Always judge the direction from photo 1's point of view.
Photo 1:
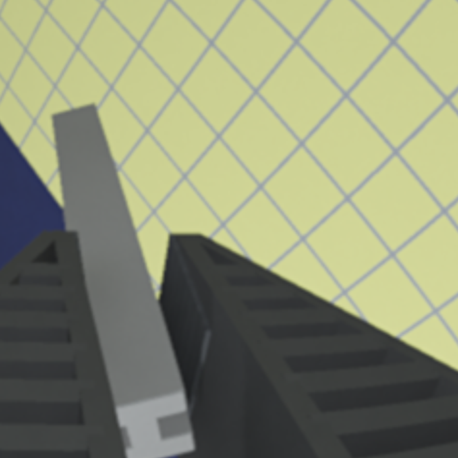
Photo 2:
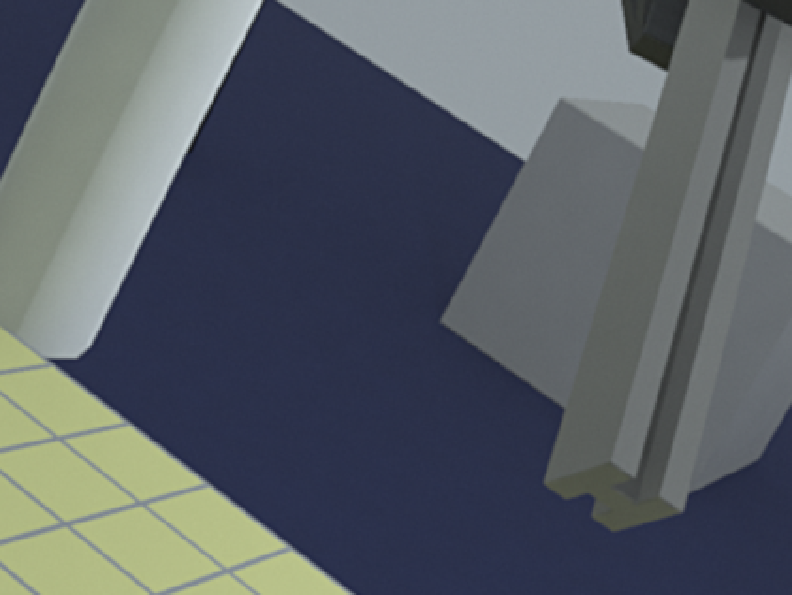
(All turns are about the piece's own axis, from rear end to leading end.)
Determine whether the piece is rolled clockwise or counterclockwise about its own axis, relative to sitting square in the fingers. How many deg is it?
18° counterclockwise
